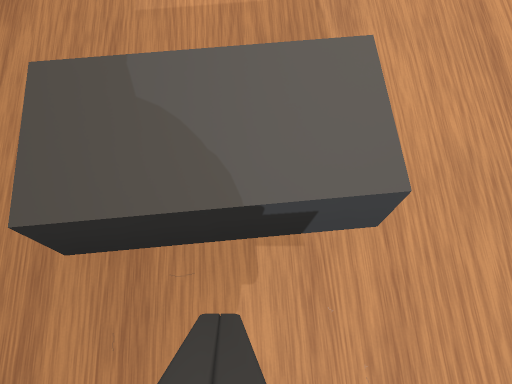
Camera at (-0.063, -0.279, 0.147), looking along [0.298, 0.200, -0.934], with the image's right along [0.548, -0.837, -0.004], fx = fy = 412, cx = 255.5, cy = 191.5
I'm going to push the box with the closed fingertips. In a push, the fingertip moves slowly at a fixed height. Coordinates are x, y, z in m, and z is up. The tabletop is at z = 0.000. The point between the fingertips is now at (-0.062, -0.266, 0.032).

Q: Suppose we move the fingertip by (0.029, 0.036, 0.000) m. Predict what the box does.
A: It slides, and turns clockwise by about 10° (seen from above).

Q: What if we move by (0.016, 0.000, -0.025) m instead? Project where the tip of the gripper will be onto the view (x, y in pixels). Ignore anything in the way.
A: (254, 282)

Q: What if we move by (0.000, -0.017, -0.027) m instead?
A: (271, 356)

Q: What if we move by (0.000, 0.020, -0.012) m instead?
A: (170, 285)

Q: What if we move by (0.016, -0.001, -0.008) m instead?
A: (257, 276)

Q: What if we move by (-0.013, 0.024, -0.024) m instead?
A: (143, 318)
